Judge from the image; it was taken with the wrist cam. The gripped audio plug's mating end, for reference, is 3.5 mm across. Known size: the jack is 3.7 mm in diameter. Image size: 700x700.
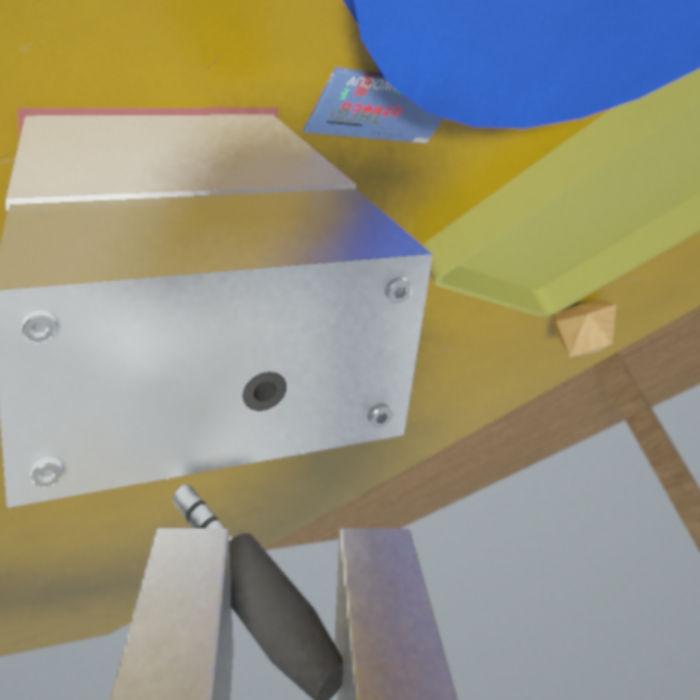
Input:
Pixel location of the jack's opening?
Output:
(264, 391)

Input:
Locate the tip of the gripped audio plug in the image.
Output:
(181, 492)

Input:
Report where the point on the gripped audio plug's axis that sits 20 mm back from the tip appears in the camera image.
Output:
(259, 591)

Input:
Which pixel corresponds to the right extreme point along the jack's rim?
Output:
(276, 386)

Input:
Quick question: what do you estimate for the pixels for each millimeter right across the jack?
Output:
6.5

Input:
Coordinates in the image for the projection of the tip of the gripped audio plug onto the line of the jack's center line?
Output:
(265, 393)

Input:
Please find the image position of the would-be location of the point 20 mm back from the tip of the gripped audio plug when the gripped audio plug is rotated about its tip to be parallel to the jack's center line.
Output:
(206, 615)

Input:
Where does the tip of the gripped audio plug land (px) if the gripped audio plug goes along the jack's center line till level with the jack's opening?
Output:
(180, 489)

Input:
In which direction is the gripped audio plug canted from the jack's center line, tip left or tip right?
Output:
left

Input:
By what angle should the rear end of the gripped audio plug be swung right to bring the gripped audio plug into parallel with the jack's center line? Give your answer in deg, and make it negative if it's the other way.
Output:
-20

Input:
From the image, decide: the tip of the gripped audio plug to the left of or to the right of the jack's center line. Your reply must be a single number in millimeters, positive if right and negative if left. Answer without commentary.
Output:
-16.6

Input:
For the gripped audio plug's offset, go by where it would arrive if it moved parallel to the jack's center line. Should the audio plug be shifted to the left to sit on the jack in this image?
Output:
No

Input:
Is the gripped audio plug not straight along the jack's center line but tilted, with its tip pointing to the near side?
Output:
yes

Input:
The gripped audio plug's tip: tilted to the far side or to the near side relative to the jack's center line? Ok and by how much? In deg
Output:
near side, 6 degrees

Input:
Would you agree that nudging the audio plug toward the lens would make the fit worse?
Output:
No

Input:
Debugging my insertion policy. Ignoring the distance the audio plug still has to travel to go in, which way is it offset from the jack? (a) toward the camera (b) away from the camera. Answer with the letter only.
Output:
b

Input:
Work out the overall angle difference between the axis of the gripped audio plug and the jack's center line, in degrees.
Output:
21 degrees
